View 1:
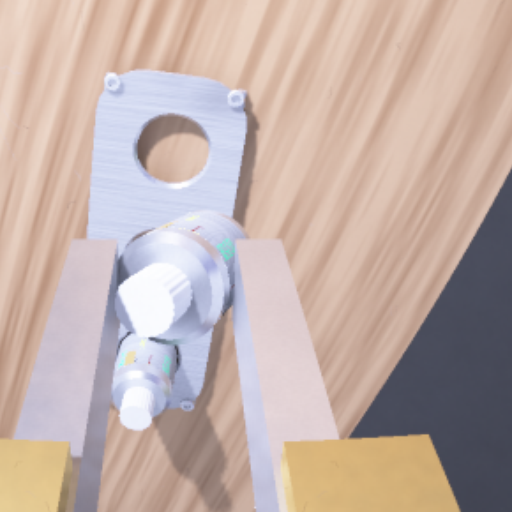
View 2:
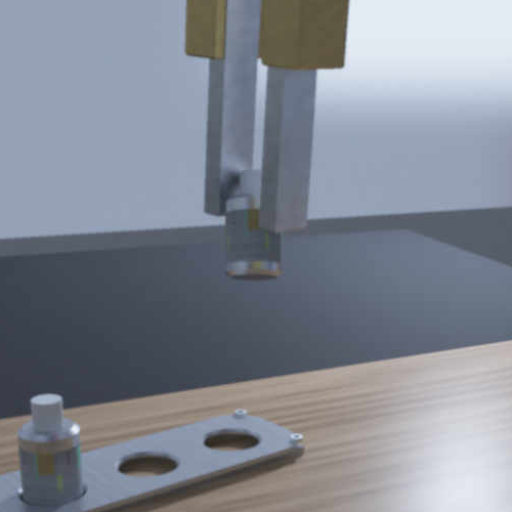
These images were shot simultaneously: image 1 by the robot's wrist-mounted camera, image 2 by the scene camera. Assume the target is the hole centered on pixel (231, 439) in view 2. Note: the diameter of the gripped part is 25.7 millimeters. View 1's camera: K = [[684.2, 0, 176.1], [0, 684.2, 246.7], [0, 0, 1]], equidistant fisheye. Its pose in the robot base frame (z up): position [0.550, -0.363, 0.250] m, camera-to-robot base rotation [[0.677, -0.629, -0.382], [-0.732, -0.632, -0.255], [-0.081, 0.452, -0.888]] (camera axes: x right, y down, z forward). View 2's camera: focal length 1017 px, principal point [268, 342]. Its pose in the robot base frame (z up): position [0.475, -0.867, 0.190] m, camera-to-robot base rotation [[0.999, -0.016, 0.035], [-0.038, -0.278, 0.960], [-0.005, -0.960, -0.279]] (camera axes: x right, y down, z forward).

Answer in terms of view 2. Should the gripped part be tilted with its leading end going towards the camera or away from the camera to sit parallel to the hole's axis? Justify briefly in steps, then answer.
If it were straight, the gripped part would be seen about 77° from end-on
It's seen about 98° from end-on
Its rear end leans 98 - 77 = 21° away from the camera, so its leading end points towards the camera
=> Away
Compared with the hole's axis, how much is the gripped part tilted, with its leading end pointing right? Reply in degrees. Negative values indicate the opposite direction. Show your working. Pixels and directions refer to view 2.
Leading end at [253, 277]
30 mm back along its center line: [253, 211]
If it were straight, that would be at [253, 211]
The difference has a component of 1.0 px right
At about 2.22 px/mm, that's 1.0 / 2.22 = 0.5 mm
Its rear end leans asin(0.5 / 30) = 1° that way, so its leading end points left
=> -1
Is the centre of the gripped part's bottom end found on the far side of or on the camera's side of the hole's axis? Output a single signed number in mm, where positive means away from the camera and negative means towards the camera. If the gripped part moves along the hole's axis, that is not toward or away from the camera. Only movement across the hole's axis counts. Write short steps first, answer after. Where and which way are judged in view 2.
View 2: leading end at [253, 277], hole at [231, 439]
View 1: leading end at [209, 257], hole at [172, 151]
Let g be the gap along the axis, d the offset away from view 2's camera, and s the offset to the right in view 2
s ≈ 11.5 mm
In view 2 it looks 72.8 mm out along the axis: 0.93 g + 0.37 d = 72.8
In view 1 it looks 16.7 mm across the axis (right is positive): -0.87 d + 0.49 s = 16.7
Solving: g = 83.3 mm, d = -12.7 mm
=> -12.7
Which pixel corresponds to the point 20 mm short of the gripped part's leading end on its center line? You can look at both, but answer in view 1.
[186, 274]
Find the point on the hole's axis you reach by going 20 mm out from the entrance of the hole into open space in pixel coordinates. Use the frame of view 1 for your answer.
[167, 169]
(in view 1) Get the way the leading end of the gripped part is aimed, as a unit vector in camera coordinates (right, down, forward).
[0.32, -0.19, 0.93]
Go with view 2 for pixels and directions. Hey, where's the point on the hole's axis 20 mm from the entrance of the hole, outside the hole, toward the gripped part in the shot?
[230, 400]
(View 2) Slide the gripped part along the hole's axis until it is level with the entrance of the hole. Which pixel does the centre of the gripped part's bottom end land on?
[255, 448]
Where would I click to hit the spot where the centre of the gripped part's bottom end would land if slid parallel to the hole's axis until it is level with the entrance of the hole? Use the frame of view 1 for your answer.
[217, 153]
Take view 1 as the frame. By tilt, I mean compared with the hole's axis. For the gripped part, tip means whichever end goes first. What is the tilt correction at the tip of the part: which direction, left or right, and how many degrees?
Left, 16°
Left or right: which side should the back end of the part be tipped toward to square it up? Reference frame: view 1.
Right
